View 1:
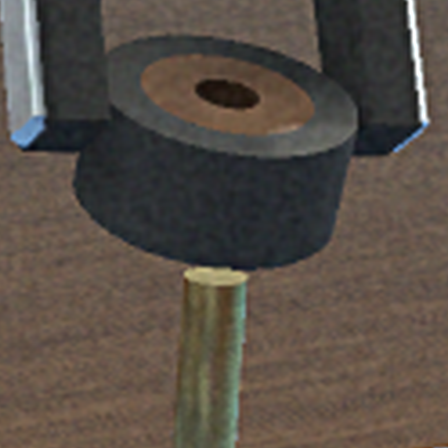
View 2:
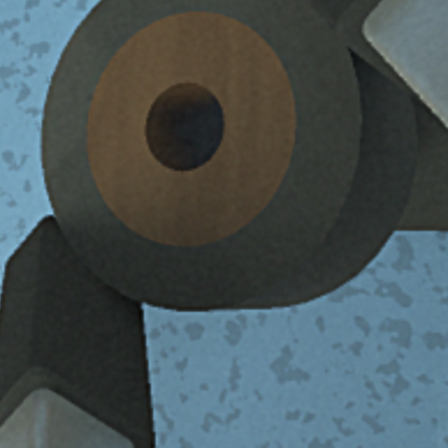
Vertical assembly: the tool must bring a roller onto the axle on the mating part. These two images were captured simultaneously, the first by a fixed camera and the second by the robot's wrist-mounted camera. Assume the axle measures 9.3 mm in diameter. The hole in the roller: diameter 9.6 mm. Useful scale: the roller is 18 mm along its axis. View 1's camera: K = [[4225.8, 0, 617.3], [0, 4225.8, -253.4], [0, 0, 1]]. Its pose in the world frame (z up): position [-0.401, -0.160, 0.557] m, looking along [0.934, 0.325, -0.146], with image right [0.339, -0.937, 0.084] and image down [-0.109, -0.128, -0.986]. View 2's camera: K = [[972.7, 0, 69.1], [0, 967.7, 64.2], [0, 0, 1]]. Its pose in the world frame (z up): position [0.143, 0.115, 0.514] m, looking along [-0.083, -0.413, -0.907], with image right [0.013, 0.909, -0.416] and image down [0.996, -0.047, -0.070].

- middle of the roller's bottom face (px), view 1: (202,208)
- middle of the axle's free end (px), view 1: (215,275)
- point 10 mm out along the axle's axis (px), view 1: (220,209)
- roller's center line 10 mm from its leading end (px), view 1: (216,146)
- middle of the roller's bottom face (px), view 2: (258,146)
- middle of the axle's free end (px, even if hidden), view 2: (263,160)
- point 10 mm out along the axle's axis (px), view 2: (243,162)
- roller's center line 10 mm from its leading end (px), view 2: (220,136)
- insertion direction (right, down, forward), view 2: [0.42, 0.07, 0.91]
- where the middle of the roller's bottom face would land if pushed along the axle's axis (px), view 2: (277,146)
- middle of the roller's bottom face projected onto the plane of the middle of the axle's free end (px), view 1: (198,276)
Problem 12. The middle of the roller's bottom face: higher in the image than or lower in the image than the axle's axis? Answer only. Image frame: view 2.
higher
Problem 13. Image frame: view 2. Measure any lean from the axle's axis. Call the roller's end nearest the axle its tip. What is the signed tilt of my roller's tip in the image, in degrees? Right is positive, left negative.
11°
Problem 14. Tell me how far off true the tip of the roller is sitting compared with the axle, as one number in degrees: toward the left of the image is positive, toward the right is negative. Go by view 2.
-11°
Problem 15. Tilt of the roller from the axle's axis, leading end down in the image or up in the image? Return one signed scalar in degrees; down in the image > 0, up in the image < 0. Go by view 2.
7
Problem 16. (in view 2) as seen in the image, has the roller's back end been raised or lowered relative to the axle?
it's been raised.
